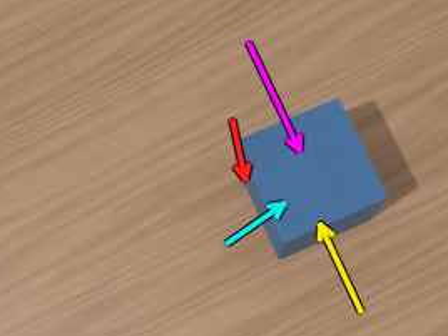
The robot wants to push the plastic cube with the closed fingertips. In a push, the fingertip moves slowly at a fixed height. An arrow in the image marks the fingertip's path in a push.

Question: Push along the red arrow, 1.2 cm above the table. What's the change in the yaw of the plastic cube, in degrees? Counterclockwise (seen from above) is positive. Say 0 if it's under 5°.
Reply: 33
